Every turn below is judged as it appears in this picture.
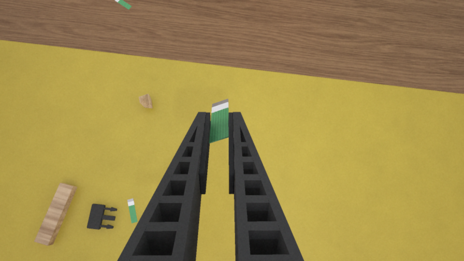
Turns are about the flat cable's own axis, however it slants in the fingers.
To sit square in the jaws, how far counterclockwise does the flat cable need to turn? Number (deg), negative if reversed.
-21
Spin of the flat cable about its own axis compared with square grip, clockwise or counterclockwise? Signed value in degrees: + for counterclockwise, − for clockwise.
+21
